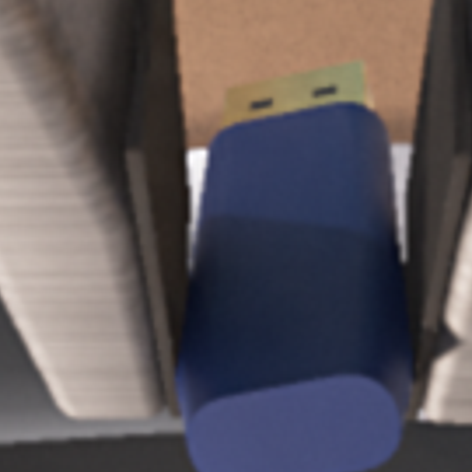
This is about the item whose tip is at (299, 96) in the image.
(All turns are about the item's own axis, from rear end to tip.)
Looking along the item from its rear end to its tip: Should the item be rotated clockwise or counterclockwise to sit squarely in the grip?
clockwise
